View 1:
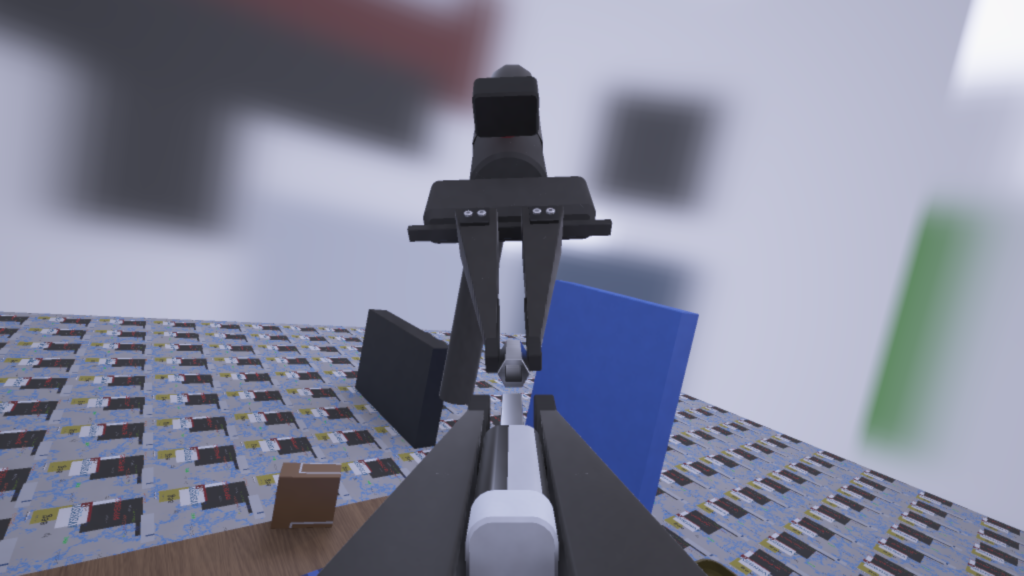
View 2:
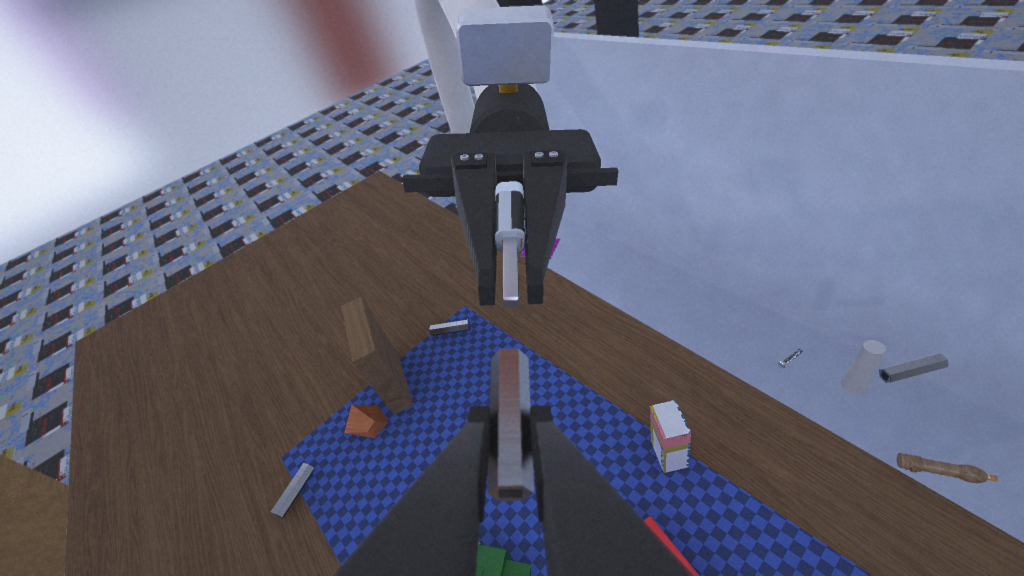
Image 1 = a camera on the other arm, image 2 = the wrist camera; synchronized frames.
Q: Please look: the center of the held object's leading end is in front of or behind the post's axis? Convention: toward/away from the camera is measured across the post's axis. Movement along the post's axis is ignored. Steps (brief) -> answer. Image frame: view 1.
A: View 1: leading end at [513, 373], post at [512, 402]
View 2: leading end at [509, 357], post at [511, 304]
Let g be the gap along the axis, d the offset away from view 1's camera, and s the offset to the right in view 1
s ≈ 0.7 mm
In view 1 it looks 10.8 mm out along the axis: 0.3 g - 0.95 d + 0.01 s = 10.8
In view 2 it looks 18.7 mm out along the axis: 0.73 g + 0.68 d + 0.01 s = 18.7
Solving: g = 28.0 mm, d = -2.5 mm
Answer: in front
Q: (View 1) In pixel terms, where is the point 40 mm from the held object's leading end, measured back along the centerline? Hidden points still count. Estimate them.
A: [513, 353]
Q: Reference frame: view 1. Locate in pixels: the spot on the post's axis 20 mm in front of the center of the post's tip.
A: [512, 385]
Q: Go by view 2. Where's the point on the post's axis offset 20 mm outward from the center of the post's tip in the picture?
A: [511, 344]
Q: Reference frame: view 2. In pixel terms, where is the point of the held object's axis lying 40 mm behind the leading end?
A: [510, 473]
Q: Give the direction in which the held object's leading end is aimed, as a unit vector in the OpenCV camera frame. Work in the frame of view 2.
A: [-0.01, -0.71, 0.70]
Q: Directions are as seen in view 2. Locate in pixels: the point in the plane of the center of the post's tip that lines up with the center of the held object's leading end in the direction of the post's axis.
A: [509, 299]
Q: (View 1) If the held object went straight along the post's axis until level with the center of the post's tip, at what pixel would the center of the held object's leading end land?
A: [514, 394]
